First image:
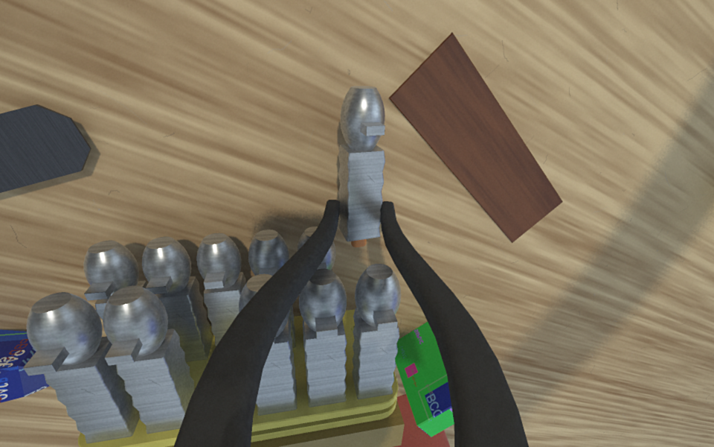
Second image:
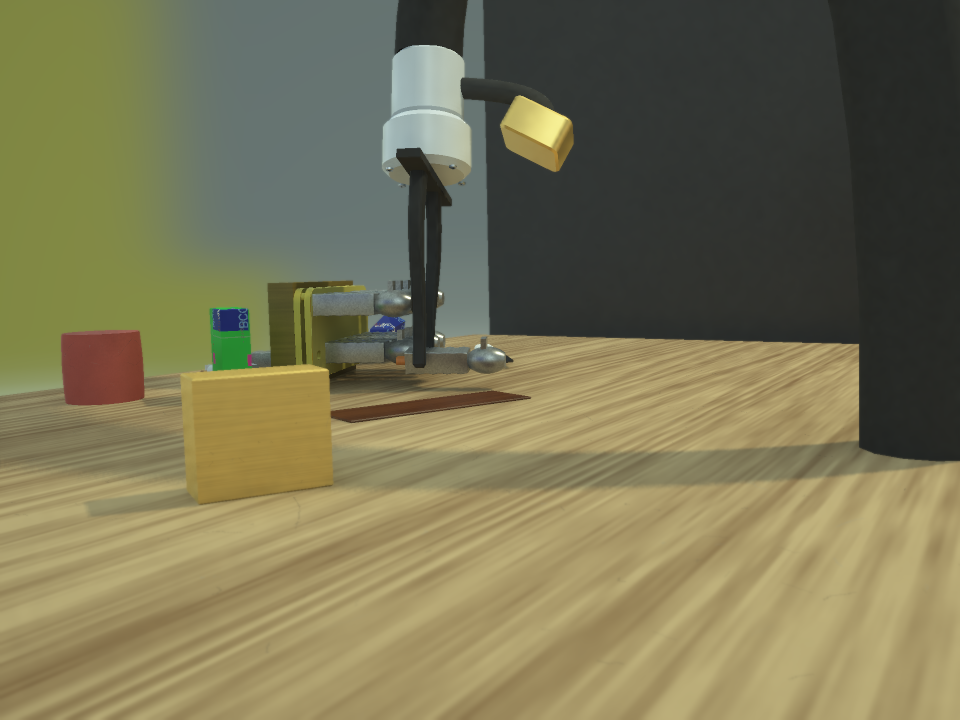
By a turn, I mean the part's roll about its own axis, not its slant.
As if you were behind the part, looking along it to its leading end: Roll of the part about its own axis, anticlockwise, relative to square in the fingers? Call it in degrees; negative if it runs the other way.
+20
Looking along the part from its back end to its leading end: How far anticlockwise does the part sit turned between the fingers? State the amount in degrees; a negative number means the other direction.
+20
